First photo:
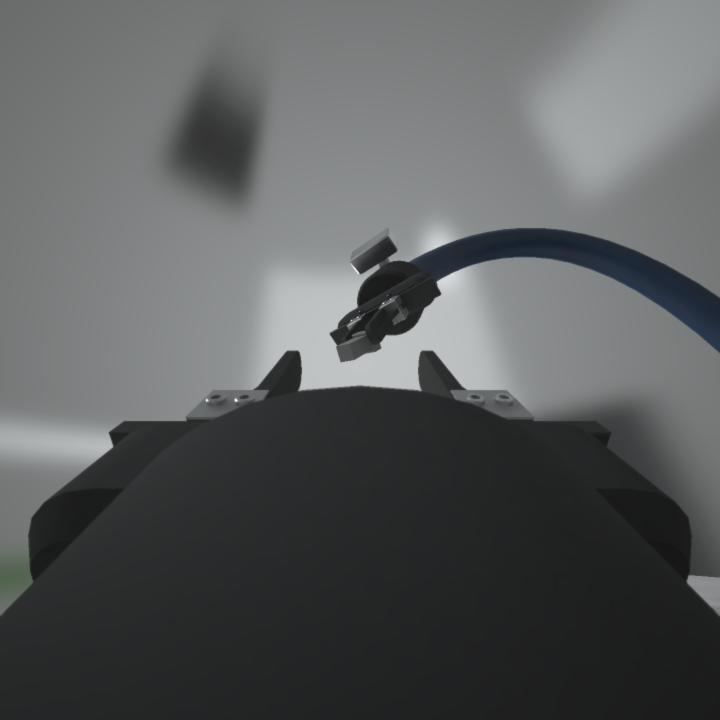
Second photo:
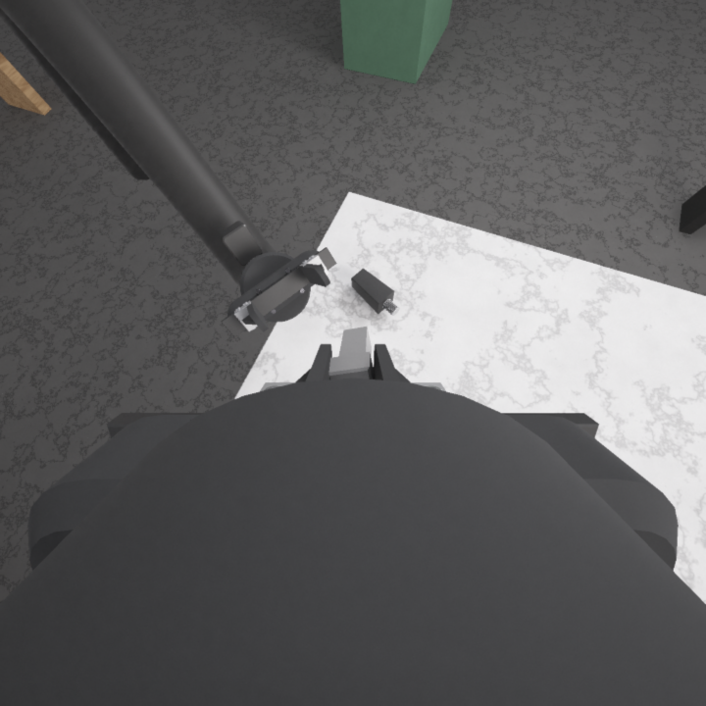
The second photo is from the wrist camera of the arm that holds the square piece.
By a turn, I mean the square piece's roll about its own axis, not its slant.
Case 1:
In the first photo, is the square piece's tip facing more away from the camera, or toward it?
Toward

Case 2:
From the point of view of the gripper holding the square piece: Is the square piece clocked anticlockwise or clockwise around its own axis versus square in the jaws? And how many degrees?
Anticlockwise, 13 deg
